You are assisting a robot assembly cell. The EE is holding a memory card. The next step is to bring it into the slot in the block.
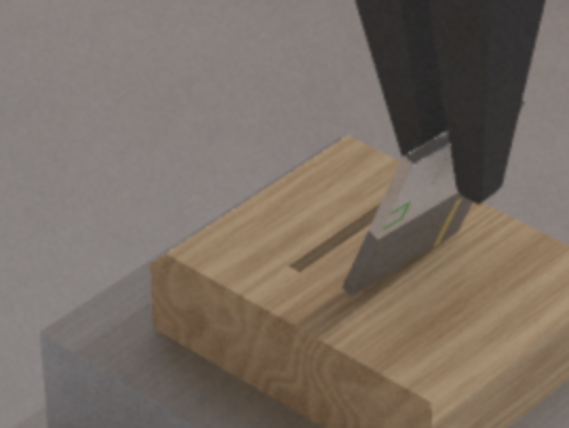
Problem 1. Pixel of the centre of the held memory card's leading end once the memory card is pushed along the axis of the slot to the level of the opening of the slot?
(400,263)

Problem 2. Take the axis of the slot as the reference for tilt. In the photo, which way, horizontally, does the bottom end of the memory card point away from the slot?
Left

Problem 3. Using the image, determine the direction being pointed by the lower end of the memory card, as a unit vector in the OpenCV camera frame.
[-0.25, 0.56, 0.79]

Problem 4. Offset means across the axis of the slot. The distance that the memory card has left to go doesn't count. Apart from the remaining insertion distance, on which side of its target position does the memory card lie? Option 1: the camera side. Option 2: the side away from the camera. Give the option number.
1

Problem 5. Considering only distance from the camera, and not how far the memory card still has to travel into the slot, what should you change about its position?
Move it farther from the camera

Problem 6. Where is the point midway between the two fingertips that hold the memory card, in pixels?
(451,180)

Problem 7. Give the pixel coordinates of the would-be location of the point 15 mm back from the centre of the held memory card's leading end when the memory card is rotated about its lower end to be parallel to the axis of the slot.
(402,180)

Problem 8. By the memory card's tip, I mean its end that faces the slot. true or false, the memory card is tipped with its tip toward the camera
false

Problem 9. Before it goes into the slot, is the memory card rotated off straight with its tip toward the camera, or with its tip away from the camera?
It's rotated with its tip away from the camera.

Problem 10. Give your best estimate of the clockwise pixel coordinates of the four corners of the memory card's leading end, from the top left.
(341,287), (448,223), (457,232), (350,297)

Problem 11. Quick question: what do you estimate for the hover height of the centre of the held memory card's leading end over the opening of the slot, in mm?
0.7

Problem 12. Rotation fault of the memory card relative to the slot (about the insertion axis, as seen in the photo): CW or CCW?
CW

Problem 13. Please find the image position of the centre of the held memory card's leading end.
(400,259)

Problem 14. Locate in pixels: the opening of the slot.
(345,233)
